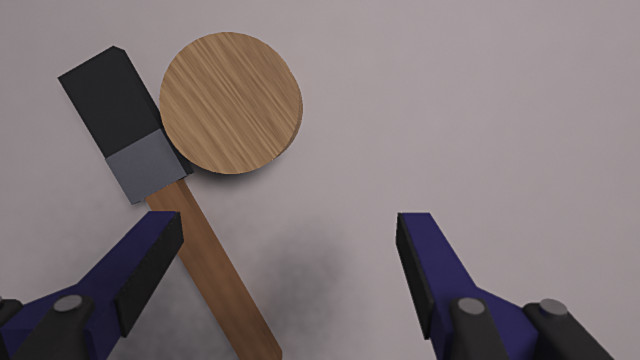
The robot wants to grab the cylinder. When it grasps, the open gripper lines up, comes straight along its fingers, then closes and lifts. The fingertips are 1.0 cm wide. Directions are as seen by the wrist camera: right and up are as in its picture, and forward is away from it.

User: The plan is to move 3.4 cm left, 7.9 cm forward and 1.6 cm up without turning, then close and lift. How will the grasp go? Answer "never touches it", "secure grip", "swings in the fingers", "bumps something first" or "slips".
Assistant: slips

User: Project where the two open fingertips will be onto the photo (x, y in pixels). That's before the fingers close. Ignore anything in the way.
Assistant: [163, 174] and [294, 175]

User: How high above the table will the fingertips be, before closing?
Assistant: 2.2 cm

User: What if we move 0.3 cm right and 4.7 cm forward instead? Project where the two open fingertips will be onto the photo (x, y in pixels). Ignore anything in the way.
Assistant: [228, 213] and [384, 214]

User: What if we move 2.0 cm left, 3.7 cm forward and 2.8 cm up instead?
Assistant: [161, 140] and [325, 141]

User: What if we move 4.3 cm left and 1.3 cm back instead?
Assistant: [1, 232] and [239, 233]

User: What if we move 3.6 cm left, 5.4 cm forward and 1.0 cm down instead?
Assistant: [136, 235] and [285, 236]

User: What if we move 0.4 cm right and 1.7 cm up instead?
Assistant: [197, 167] and [411, 168]

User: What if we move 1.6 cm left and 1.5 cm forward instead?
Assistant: [146, 221] and [338, 222]

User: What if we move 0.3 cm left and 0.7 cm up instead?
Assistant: [172, 200] and [386, 201]

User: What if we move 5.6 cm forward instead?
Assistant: [225, 212] and [372, 212]
